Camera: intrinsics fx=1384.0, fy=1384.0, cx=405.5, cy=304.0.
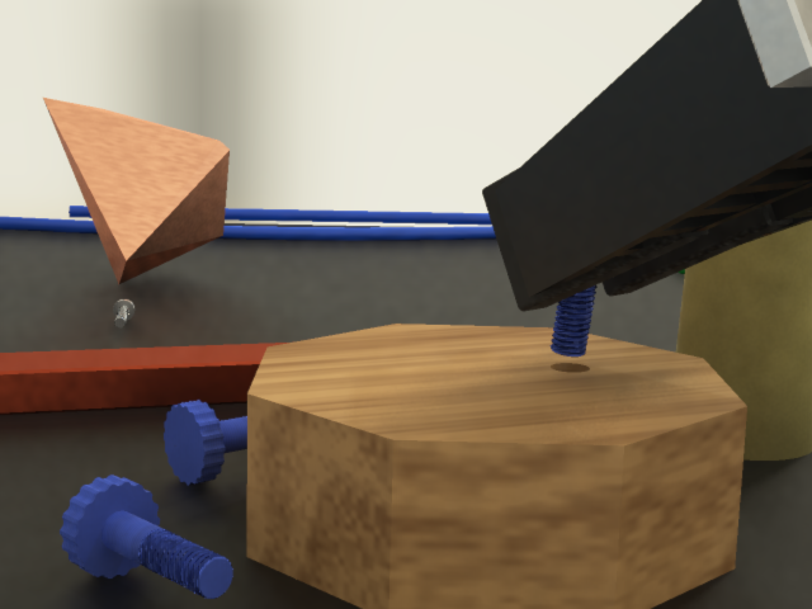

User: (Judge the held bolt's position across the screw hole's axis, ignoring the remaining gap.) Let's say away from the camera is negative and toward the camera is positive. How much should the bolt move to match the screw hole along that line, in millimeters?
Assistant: -2.0 mm
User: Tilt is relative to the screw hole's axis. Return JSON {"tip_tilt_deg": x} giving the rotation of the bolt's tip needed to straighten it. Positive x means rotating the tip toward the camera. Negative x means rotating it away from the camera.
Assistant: {"tip_tilt_deg": 6}
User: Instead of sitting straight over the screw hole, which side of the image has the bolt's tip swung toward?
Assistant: Left
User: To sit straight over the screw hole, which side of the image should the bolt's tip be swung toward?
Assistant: Right
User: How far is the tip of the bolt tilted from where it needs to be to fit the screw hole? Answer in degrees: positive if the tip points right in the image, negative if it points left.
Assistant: -6°
